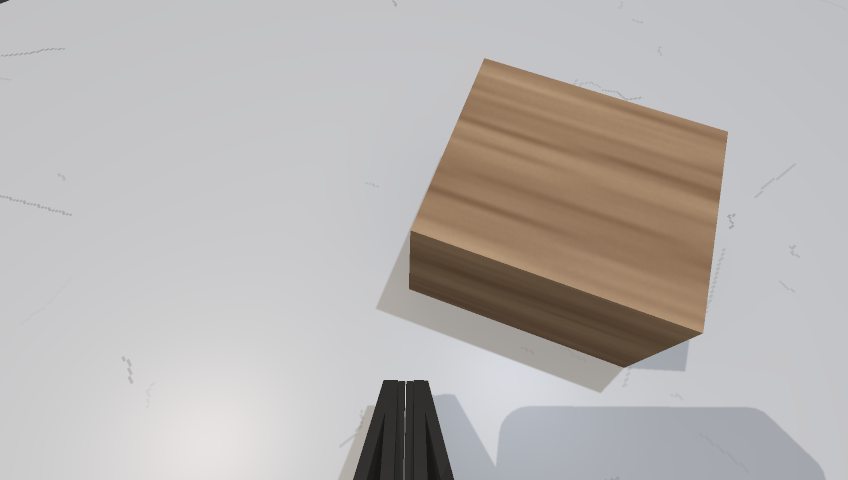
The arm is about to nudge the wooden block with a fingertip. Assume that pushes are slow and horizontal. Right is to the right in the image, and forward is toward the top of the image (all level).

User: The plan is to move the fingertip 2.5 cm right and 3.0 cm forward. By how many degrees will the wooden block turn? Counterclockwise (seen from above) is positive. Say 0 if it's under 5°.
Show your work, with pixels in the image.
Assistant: The push goes from (405, 404) to (511, 271).
In the image, it goes mostly up.
The center of mass is at (555, 216). Projected to the push's height, it's at (550, 224).
The push's line passes through the center of mass.
Pushing up, through the center of mass, slides it with almost no turn.
Answer: 0

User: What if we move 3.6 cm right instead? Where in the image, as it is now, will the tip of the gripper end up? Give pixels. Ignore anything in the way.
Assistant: (571, 404)

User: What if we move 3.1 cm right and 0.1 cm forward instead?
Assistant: (547, 401)

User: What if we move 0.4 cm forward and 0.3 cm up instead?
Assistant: (405, 380)

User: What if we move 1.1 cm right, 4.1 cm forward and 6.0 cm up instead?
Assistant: (493, 37)
